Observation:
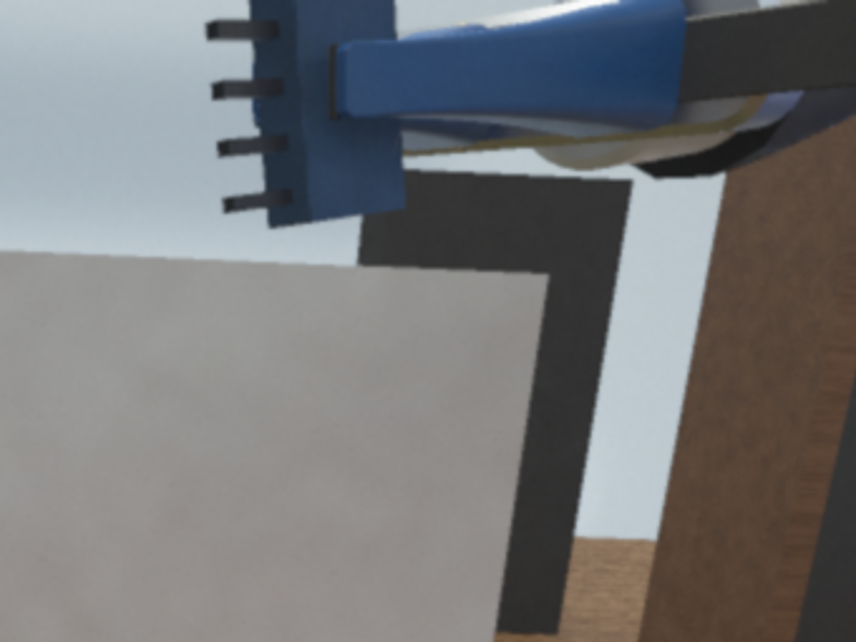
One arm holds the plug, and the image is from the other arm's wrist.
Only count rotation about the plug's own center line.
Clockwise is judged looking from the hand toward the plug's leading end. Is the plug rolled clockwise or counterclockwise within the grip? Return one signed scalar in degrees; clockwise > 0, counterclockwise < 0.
5
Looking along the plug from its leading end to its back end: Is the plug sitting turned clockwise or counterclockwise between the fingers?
counterclockwise
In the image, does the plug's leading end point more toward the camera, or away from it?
toward
